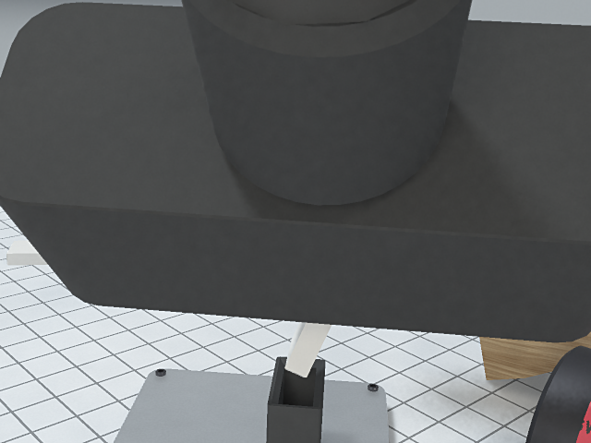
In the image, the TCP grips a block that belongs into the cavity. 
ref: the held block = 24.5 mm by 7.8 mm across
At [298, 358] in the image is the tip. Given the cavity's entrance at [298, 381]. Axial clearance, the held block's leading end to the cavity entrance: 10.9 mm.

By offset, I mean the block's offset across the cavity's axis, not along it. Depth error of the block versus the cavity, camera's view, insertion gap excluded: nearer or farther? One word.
nearer

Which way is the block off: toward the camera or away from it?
Toward the camera, 4.1 mm.
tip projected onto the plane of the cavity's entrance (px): [296, 386]
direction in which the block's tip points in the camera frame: [-0.39, 0.88, 0.27]
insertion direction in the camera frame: [-0.04, 0.95, 0.30]

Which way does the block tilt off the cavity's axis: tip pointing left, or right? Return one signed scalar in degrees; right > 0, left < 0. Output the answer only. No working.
-21

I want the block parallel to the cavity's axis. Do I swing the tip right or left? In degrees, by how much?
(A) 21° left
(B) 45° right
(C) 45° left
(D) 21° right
D

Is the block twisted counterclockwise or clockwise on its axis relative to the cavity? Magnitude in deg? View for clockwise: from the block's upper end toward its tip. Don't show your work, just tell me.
clockwise, 2°

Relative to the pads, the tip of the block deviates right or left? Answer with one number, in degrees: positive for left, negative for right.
+21
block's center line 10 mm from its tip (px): [309, 333]
